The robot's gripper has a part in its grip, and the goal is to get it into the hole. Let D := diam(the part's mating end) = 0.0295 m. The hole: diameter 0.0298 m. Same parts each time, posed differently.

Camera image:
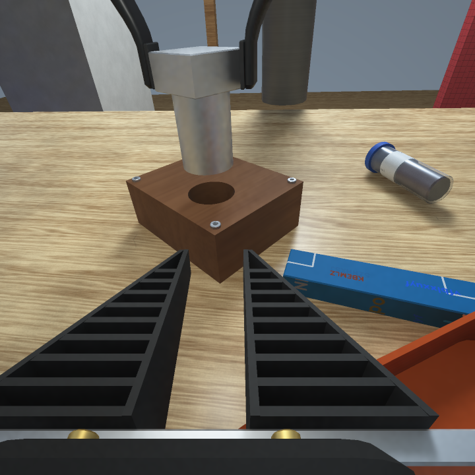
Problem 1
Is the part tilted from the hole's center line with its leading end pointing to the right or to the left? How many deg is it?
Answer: 0°

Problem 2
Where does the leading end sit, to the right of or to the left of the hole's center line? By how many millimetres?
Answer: 0 mm
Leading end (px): (208, 164)
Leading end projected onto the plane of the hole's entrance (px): (211, 192)

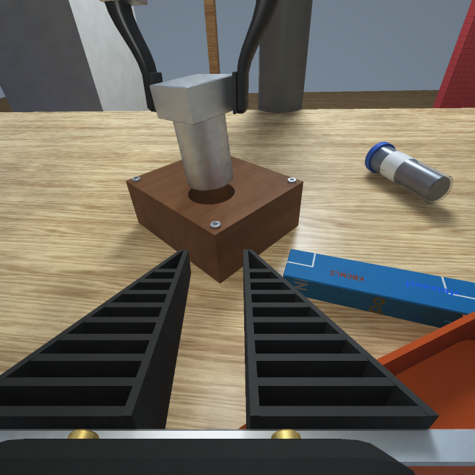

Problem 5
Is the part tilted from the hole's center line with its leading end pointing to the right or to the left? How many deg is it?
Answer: Right, 4°
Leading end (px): (210, 179)
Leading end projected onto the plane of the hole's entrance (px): (211, 187)

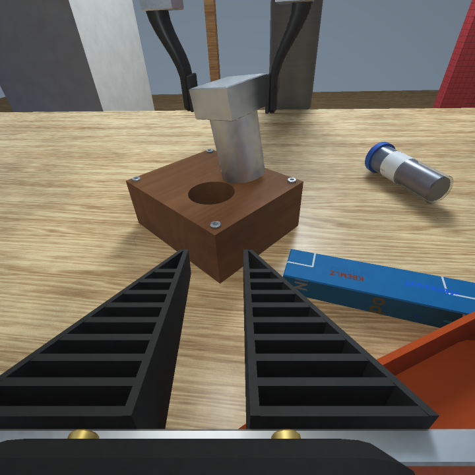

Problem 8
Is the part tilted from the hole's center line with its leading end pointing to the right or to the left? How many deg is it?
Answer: Right, 8°

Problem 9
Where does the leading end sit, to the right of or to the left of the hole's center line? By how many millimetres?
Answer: Right, 22 mm
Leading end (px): (243, 173)
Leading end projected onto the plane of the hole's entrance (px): (243, 176)

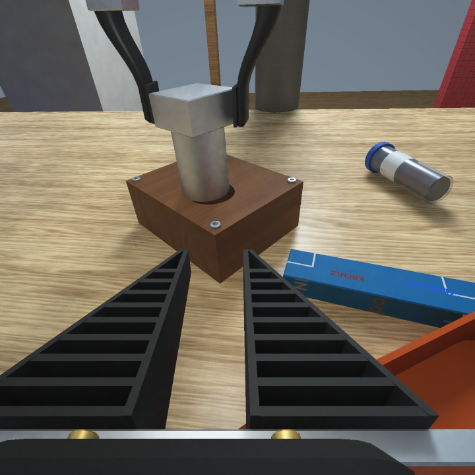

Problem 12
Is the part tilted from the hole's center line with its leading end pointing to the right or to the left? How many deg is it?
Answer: Right, 1°

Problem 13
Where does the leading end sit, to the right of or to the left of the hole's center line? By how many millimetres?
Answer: Left, 3 mm
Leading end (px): (206, 189)
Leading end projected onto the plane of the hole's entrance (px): (206, 191)

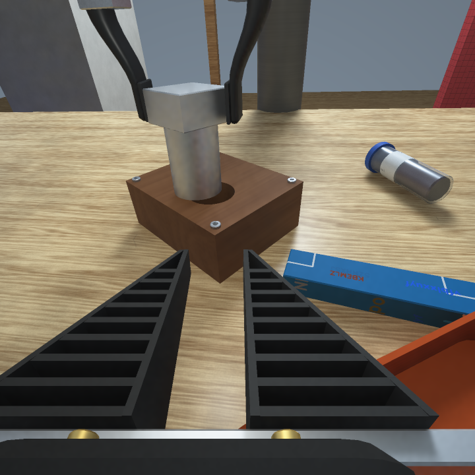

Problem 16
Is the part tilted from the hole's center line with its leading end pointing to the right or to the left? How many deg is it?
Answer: Left, 1°

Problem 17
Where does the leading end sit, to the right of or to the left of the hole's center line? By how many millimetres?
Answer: Left, 8 mm
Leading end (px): (198, 189)
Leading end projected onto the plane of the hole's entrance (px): (198, 193)

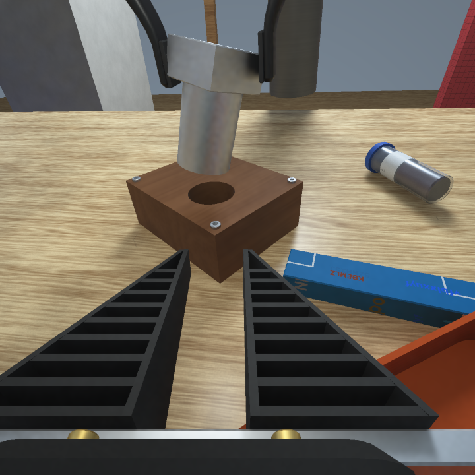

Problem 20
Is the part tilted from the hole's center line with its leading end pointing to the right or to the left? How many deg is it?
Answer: Left, 13°

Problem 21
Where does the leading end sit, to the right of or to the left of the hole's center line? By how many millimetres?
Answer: Left, 3 mm
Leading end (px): (203, 164)
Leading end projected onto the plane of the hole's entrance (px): (207, 198)

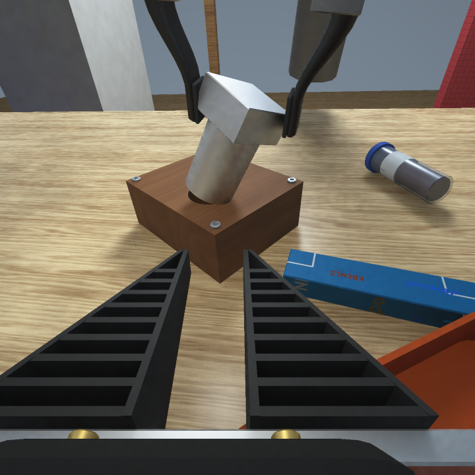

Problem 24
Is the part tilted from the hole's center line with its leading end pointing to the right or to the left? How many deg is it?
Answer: Left, 25°

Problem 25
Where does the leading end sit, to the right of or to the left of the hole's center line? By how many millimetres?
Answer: Left, 1 mm
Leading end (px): (209, 188)
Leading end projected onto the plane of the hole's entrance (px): (210, 198)

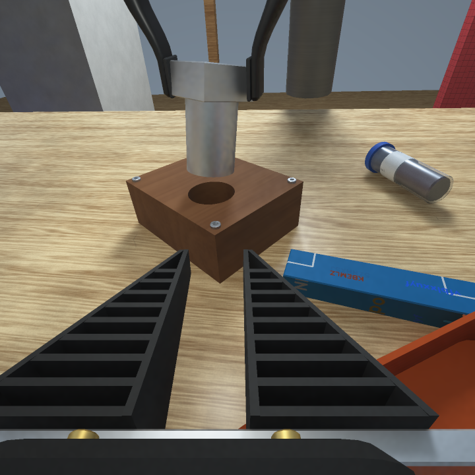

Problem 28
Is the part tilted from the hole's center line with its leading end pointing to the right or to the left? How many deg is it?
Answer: Left, 7°

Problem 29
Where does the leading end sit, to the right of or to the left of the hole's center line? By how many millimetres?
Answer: Right, 1 mm
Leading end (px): (210, 169)
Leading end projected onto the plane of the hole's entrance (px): (212, 187)
